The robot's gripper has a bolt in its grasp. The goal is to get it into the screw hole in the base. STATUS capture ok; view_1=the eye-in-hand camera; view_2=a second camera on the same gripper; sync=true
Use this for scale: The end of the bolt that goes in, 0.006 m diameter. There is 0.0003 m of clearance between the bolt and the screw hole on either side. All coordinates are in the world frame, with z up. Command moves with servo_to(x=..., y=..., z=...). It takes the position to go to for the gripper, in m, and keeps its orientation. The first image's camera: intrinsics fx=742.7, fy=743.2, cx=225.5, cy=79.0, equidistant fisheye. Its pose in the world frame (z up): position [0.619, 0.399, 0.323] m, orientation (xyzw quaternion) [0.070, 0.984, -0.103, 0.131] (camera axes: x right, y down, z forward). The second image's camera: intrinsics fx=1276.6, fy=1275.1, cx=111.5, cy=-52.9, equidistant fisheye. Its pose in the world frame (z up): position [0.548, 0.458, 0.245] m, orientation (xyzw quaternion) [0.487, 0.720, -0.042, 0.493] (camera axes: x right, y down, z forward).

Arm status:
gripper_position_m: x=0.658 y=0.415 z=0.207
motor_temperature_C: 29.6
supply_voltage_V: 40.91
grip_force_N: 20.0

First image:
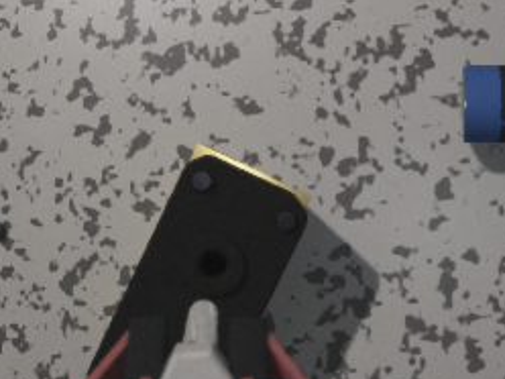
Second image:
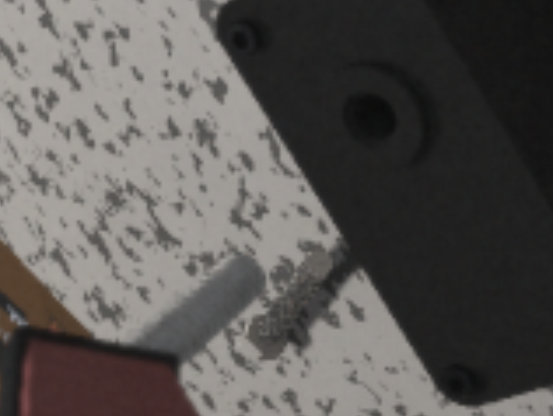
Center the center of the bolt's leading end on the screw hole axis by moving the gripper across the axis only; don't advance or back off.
servo_to(x=0.657, y=0.411, z=0.207)

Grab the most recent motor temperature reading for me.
29.6 C

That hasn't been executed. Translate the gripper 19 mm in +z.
servo_to(x=0.658, y=0.415, z=0.226)
